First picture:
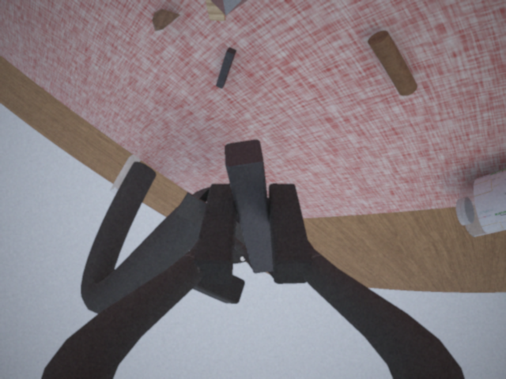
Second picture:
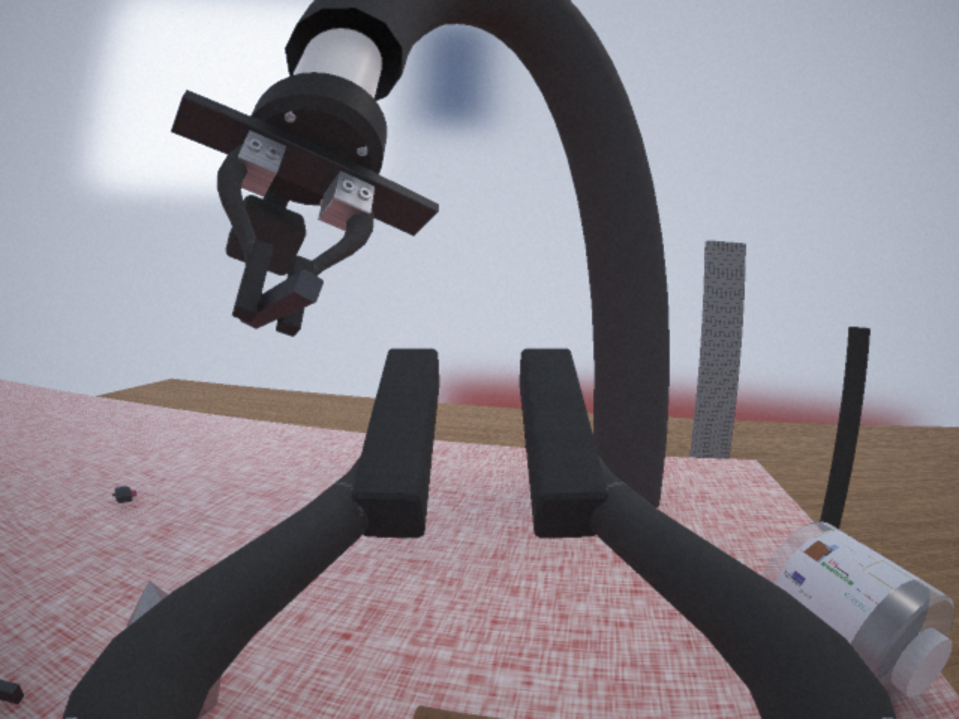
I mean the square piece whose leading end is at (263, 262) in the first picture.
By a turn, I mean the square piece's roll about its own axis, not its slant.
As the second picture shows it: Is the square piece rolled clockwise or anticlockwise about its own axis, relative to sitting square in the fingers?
clockwise
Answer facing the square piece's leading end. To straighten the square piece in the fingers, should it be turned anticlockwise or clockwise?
anticlockwise
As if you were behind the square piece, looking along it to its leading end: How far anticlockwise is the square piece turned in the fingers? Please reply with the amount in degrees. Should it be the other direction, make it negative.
6
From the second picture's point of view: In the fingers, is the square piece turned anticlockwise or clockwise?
clockwise
